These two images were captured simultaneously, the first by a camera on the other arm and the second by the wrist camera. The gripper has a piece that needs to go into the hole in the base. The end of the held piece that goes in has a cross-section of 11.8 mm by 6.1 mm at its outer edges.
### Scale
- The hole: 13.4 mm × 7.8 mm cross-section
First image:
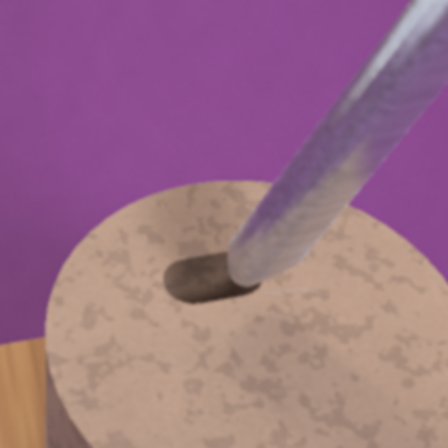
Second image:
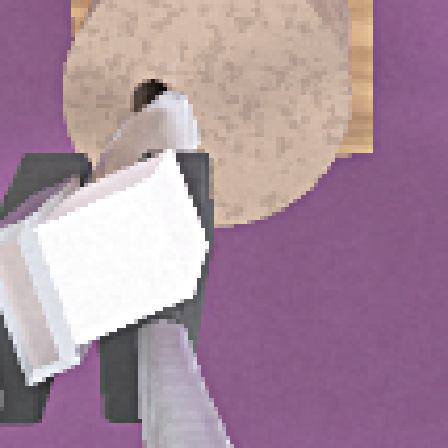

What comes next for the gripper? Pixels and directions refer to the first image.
Swing the piece's rear end 21.3° left and 8.2° toward the camera, pivoting on its leading end. Turn it 21.5° clockwise, as seen from its rear end. Move the piece 0.0044 m left and 0.0041 m away from the camera. Then guide it straight in.

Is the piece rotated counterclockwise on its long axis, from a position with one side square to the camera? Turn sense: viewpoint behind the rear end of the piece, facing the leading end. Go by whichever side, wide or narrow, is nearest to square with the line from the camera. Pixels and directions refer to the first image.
No

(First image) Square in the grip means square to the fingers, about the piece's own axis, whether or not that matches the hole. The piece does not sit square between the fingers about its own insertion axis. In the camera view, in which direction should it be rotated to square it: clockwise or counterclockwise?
Clockwise

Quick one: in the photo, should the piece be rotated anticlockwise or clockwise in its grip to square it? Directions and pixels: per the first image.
It should be rotated clockwise in its grip.
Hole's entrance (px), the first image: (213, 277)
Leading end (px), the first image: (249, 271)
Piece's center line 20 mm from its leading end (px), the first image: (336, 161)
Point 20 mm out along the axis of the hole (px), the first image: (230, 169)
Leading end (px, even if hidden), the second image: (179, 119)
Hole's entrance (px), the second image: (153, 112)
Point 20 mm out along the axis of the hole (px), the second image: (138, 167)
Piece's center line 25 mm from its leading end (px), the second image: (167, 133)
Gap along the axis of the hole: 0.0071 m
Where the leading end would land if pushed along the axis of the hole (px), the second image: (183, 101)
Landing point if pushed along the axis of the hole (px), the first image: (242, 307)
